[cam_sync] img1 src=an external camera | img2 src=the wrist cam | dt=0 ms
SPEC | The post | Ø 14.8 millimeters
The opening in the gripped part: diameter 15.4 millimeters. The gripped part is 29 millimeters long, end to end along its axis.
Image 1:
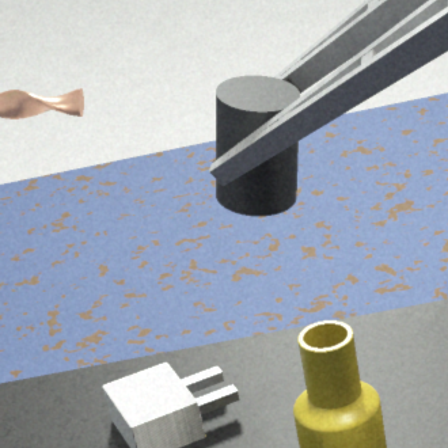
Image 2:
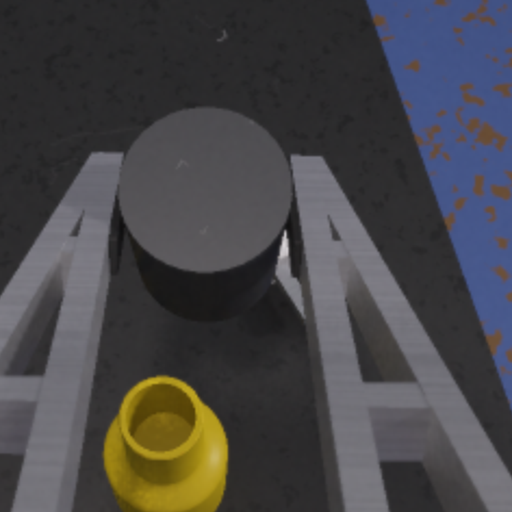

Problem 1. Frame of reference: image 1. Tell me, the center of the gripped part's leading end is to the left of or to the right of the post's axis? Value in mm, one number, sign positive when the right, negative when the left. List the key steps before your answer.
Lower end at (256, 197), post at (325, 335)
Gap along the axis ≈ 38.9 mm
Pushed straight on, it lands at (279, 323)
Its miss has a component of 43.1 px to the left
Scale that way ≈ 3.76 px/mm
Offset = 43.1 / 3.76 = 11.5 mm
Answer: -11.5

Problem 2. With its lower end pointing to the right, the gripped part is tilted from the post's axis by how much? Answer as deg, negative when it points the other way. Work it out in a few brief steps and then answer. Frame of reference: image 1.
Lower end at (256, 197)
20 mm back along its center line: (257, 126)
If it were straight, that would be at (243, 126)
The difference has a component of 14.0 px to the right
At about 4.09 px/mm, that's 14.0 / 4.09 = 3.4 mm
Its back end leans asin(3.4 / 20) = 10° that way, so its lower end points to the left
Answer: -10

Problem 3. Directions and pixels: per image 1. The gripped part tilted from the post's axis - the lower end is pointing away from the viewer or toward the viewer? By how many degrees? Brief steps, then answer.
If it were straight, the gripped part would be seen about 62° from end-on
It's seen about 60° from end-on
Its back end leans 62 - 60 = 2° toward the viewer, so its lower end points away from the viewer
Answer: away, 2°

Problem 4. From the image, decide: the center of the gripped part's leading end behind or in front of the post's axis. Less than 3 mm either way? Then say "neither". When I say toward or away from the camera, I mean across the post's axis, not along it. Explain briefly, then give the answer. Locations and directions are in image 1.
Image 1: lower end at (256, 197), post at (325, 335)
Image 2: lower end at (207, 253), post at (160, 417)
Let g be the gap along the axis, d the offset away from image 1's camera, and s the offset to the right in image 1
s ≈ -11.5 mm
In image 1 it looks 37.8 mm out along the axis: 0.84 g + 0.55 d + 0.01 s = 37.8
In image 2 it looks 9.7 mm across the axis (right is positive): 1.0 d + 0.01 s = 9.7
Solving: g = 38.7 mm, d = 9.8 mm
Answer: behind

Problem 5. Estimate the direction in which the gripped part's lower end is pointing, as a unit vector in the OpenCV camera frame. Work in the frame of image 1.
[-0.13, 0.82, 0.56]

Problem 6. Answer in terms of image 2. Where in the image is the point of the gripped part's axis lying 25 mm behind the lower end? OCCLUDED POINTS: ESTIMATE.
(205, 198)

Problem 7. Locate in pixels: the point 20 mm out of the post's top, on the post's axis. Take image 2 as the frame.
(156, 380)

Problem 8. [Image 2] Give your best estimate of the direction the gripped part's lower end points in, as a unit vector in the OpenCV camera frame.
[0.02, 0.31, 0.95]

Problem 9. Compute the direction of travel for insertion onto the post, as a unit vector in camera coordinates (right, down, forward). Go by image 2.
[0.00, 0.47, 0.88]

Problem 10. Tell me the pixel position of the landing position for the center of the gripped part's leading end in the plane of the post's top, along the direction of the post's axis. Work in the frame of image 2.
(206, 346)

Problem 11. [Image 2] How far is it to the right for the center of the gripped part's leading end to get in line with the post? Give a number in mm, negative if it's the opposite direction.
-8.7

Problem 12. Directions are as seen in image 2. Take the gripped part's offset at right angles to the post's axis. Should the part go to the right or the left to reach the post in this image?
The left
